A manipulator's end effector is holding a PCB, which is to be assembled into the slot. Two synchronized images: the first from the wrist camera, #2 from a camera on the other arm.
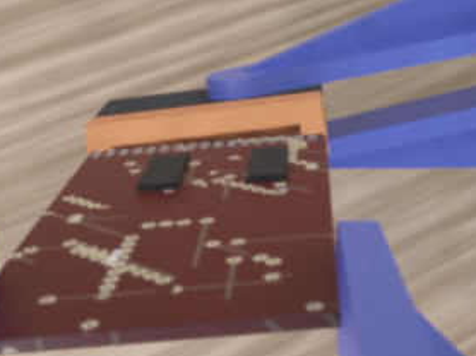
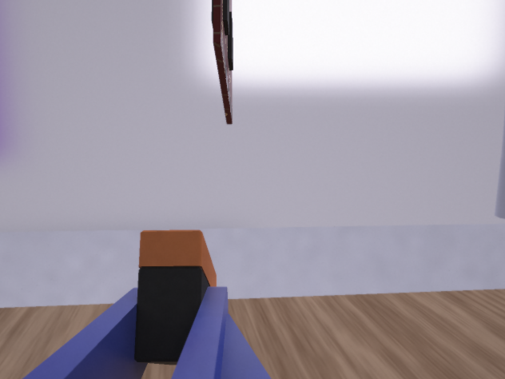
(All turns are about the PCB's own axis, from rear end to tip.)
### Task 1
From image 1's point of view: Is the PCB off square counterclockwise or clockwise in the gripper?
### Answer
Counterclockwise
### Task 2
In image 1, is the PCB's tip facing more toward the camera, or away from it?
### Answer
Away
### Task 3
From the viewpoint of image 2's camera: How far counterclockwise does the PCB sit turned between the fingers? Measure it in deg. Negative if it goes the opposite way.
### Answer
-5
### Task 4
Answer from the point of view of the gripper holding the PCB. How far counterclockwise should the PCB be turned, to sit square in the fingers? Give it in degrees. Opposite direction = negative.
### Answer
-5
